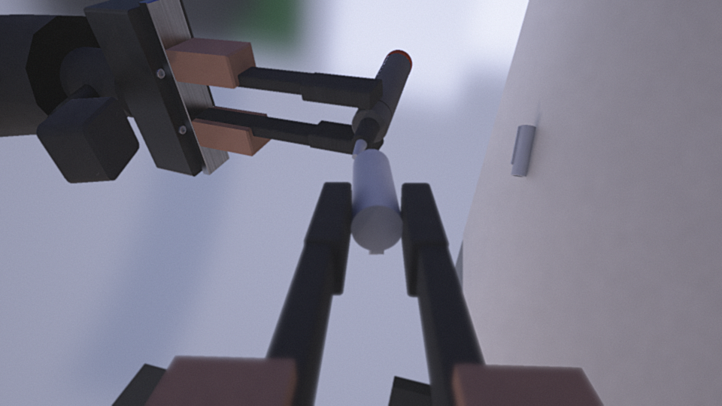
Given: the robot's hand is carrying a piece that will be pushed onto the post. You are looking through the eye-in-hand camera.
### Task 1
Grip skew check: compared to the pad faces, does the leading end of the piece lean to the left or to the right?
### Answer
Left

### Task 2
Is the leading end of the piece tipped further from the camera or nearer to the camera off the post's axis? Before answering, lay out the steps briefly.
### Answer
Leading end at x=371, y=166
50 mm back along its center line: x=376, y=223
If it were straight, that would be at x=337, y=252
The difference has a component of 34.2 px nearer to the camera
At about 2.18 px/mm, that's 34.2 / 2.18 = 15.7 mm
Its tail end leans asin(15.7 / 50) = 18° that way, so its leading end points further from the camera
=> Further
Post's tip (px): x=355, y=157
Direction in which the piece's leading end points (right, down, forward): [-0.01, -0.43, 0.90]
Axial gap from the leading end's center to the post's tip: 2.7 mm
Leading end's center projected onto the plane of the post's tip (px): x=372, y=163
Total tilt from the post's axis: 20°
